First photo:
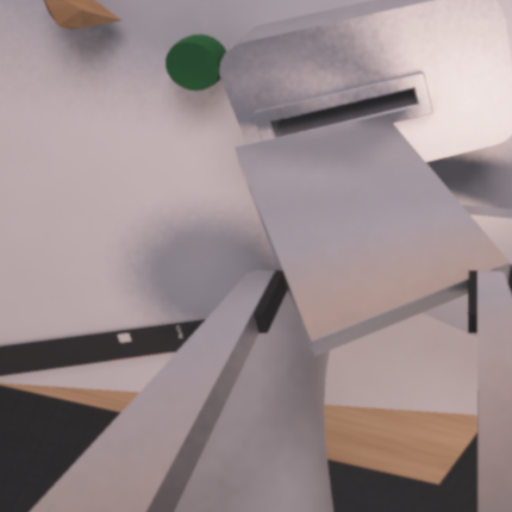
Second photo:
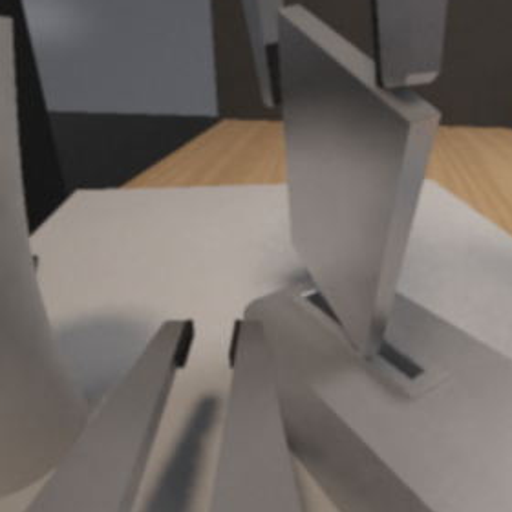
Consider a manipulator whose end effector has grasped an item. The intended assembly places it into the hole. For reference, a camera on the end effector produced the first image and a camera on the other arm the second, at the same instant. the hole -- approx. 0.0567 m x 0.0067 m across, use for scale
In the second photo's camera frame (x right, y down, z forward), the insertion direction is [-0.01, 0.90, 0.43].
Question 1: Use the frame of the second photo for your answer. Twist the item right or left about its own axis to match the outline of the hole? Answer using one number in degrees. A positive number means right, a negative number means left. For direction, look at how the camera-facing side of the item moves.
10

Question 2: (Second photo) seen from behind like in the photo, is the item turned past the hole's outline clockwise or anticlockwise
clockwise

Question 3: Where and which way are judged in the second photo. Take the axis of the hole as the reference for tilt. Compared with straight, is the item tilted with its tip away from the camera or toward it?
It's tilted with its tip away from the camera.

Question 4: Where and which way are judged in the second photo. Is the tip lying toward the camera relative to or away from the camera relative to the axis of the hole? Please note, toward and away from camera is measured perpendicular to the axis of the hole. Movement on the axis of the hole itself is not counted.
Away

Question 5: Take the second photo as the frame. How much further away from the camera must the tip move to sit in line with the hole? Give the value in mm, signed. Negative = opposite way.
-6.6

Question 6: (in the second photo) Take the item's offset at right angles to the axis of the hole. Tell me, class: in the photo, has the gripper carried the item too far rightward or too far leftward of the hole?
It has carried it too far leftward.

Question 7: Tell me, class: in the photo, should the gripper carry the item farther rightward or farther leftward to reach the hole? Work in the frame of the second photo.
It should carry it farther rightward.

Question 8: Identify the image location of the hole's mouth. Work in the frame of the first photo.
(345, 113)

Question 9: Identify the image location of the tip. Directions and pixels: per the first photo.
(315, 136)

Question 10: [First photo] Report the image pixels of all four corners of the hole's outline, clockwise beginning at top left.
(270, 122), (414, 88), (417, 104), (276, 138)

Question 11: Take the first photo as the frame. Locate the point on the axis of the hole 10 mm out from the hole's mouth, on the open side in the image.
(344, 121)

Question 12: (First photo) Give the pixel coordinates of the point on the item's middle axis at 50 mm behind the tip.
(364, 215)

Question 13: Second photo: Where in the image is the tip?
(330, 291)

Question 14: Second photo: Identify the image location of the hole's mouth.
(356, 327)

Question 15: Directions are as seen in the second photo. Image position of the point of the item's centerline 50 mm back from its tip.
(336, 191)

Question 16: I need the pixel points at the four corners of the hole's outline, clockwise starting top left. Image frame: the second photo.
(302, 295), (315, 290), (425, 369), (411, 378)

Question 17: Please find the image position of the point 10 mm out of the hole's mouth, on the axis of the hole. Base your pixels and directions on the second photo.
(358, 304)

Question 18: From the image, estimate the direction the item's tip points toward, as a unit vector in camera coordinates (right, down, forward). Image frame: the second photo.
[0.04, 0.66, 0.75]

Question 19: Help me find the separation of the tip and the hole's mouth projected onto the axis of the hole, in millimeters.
10.3 mm

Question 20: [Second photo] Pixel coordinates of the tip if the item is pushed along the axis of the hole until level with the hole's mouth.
(329, 314)

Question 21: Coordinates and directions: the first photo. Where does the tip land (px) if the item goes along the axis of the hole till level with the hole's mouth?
(317, 127)
